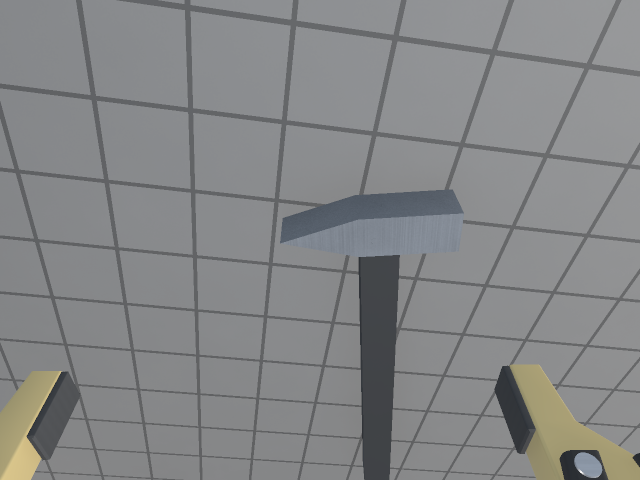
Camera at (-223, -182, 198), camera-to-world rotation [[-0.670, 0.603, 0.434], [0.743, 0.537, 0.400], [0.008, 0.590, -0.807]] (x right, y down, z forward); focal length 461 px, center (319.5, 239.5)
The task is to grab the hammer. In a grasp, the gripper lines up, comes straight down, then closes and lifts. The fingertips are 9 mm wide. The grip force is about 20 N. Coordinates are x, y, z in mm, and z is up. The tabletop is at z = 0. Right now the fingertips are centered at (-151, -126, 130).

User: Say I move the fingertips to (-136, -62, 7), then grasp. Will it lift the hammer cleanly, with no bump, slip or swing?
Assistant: Yes
